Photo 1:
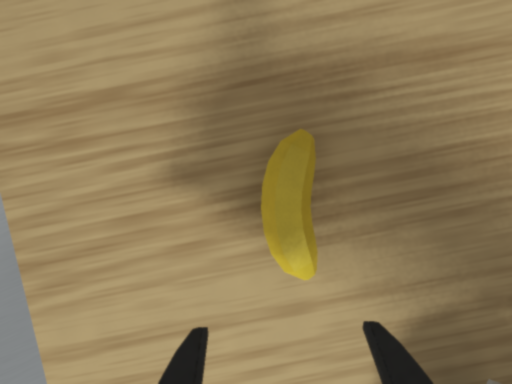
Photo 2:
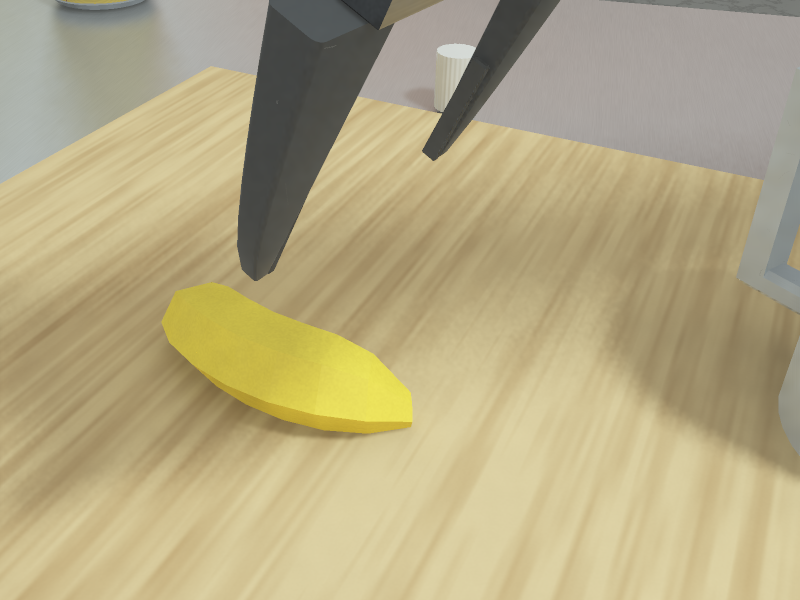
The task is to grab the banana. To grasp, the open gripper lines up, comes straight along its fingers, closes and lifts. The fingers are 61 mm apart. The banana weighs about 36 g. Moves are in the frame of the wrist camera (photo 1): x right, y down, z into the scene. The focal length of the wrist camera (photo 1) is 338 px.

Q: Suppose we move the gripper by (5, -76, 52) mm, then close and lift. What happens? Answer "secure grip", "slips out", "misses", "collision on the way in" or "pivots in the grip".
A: misses

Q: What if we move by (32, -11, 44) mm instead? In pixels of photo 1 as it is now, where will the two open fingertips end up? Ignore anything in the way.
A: (280, 275) and (396, 270)

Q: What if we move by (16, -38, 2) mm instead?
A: (248, 233) and (399, 227)

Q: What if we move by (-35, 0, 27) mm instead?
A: (142, 306) and (270, 301)

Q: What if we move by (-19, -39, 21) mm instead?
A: (172, 226) and (305, 221)

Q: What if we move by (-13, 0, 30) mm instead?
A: (189, 304) and (315, 299)

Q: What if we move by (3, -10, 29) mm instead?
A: (223, 283) and (350, 279)

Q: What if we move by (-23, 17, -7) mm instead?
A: (143, 383) and (305, 377)
